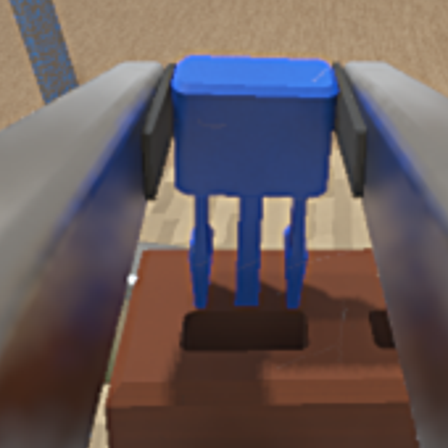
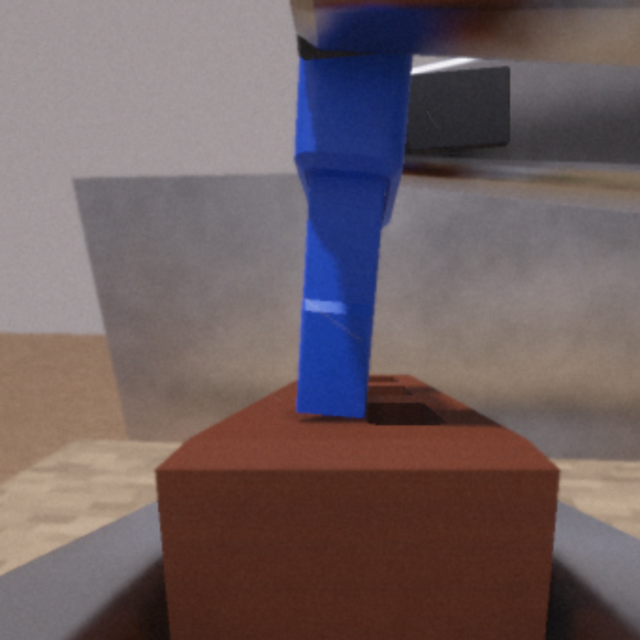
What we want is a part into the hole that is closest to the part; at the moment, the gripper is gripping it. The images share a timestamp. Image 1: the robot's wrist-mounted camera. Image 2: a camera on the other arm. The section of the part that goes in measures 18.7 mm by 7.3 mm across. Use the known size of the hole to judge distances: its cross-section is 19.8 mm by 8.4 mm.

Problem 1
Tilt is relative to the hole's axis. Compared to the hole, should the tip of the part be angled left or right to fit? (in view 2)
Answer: Right.

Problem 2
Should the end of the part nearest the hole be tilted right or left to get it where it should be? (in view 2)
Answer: right

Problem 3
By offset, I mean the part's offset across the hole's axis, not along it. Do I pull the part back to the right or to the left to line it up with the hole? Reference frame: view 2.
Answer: right

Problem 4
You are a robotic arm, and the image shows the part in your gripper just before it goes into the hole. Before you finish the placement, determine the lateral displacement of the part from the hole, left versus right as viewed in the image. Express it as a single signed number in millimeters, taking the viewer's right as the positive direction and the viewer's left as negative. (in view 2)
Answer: -8 mm

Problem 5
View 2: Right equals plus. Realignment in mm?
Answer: 8 mm
